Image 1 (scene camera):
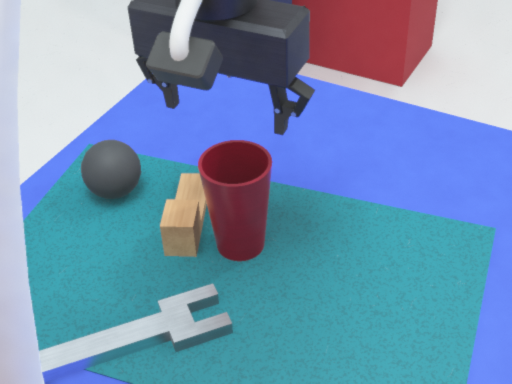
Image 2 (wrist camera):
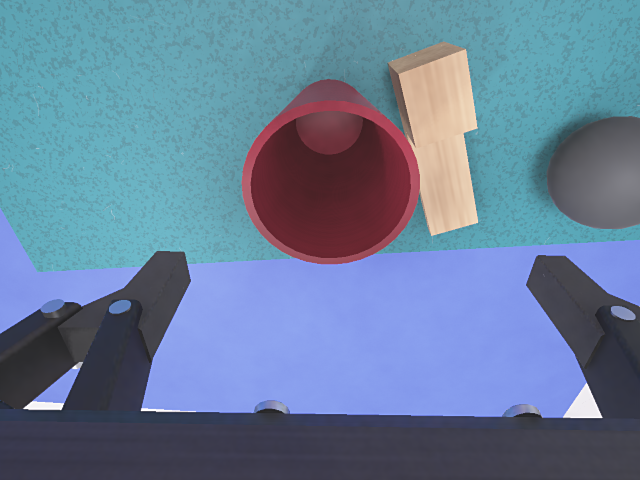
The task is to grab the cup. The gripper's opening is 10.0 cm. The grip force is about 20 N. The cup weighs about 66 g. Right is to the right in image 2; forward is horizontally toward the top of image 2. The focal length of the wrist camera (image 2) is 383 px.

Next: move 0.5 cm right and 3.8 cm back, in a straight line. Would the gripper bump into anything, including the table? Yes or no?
No

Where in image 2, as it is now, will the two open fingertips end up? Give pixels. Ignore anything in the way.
[221, 356] and [512, 360]

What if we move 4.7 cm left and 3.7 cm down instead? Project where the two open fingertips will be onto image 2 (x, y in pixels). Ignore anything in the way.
[93, 208] and [359, 210]

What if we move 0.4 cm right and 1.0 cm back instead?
[206, 293] and [533, 297]
